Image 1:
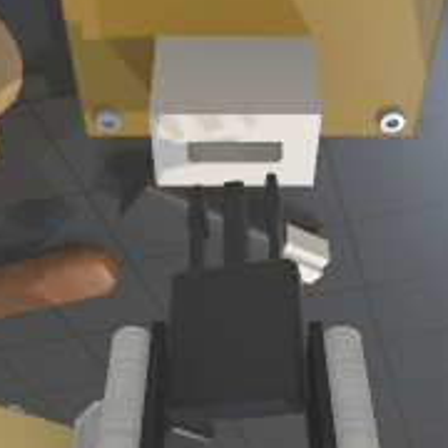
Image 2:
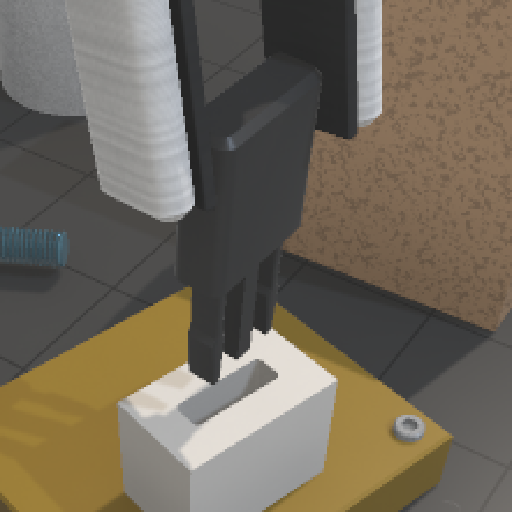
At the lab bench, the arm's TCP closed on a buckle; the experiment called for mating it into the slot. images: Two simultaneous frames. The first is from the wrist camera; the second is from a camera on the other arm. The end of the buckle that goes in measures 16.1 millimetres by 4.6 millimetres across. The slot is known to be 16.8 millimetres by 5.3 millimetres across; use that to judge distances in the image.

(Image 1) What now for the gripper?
Swing the buckle's back end 3 deg nearer to the camera, pivoting on its tip. Twist it 13 deg clockwise, as seen from its back end. Then slide it straight in.

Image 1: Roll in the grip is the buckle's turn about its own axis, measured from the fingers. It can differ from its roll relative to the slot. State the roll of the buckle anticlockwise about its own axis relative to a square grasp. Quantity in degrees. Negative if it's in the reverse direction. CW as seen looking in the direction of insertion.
13

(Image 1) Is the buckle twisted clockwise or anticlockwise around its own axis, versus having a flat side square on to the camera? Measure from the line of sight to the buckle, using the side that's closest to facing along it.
anticlockwise
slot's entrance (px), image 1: (235, 152)
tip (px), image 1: (235, 187)
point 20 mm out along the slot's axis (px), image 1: (235, 240)
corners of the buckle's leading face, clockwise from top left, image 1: (191, 185), (275, 172), (280, 189), (198, 202)
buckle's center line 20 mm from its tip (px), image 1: (236, 286)
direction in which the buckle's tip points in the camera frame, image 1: [0.00, -0.82, 0.57]
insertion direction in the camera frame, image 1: [0.00, -0.79, 0.61]
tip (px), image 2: (230, 349)
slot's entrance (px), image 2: (228, 391)
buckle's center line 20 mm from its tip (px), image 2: (240, 240)
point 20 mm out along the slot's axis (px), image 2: (232, 287)
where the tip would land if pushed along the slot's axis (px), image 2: (228, 390)
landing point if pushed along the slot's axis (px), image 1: (235, 152)
